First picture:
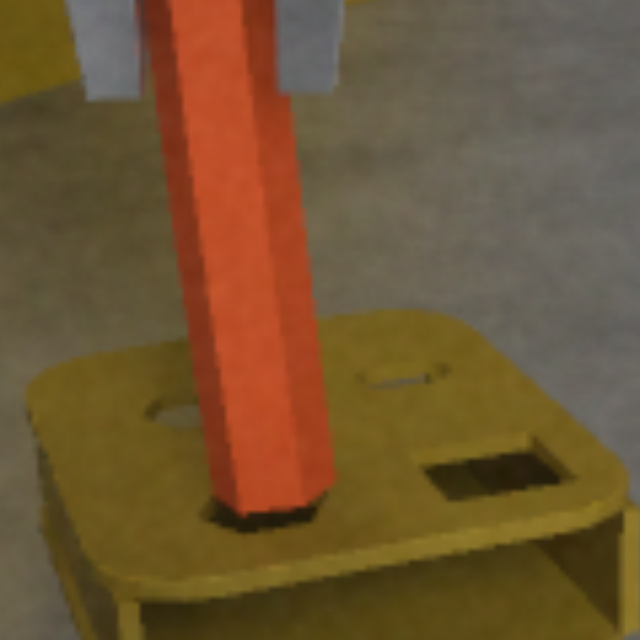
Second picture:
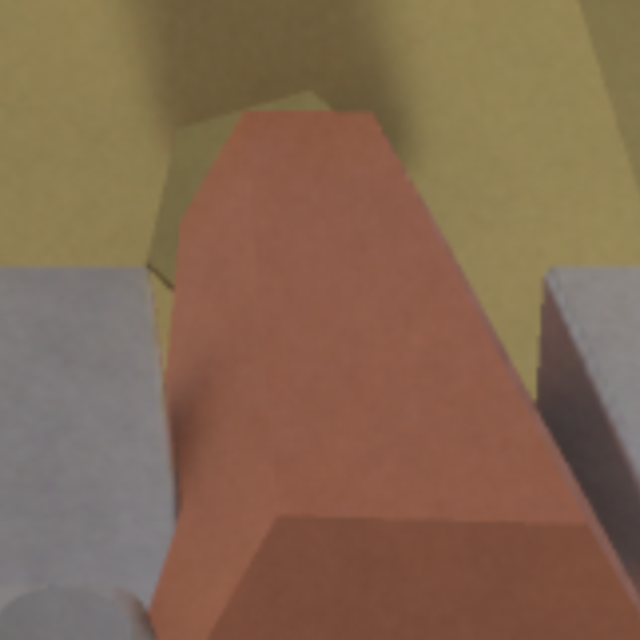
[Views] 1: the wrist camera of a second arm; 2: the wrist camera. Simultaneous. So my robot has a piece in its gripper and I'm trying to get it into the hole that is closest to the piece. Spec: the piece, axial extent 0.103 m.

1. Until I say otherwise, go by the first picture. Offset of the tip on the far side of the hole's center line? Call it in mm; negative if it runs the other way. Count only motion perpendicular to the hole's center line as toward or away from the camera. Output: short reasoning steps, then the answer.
Tip at (274, 488), hole at (262, 505)
Gap along the axis ≈ 2.2 mm
Pushed straight in, it lands at (275, 502)
Its miss has a component of 1.5 px away from the camera
Scale that way ≈ 2.83 px/mm
Offset = 1.5 / 2.83 = 0.5 mm
Answer: 0.5
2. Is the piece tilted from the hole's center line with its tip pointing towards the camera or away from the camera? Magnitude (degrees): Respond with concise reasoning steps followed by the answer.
If it were straight, the piece would be seen about 66° from end-on
It's seen about 67° from end-on
Its tail end leans 67 - 66 = 1° away from the camera, so its tip points towards the camera
Answer: Towards, 1°
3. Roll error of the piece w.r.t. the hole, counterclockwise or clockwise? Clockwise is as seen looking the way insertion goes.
Clockwise
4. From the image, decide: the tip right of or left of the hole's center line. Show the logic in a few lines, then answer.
Tip at (274, 488), hole at (262, 505)
Gap along the axis ≈ 2.2 mm
Pushed straight in, it lands at (275, 502)
Its miss has a component of 13.1 px right
Scale that way ≈ 6.92 px/mm
Offset = 13.1 / 6.92 = 1.9 mm
Answer: Right
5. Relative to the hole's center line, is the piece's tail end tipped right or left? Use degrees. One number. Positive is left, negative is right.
4
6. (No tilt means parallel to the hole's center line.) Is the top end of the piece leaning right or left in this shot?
Left.
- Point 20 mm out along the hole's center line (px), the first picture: (252, 376)
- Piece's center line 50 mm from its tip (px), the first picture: (229, 153)
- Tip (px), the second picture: (308, 222)
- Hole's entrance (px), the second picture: (279, 226)
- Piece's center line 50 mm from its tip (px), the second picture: (344, 382)
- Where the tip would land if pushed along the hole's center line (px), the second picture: (305, 217)
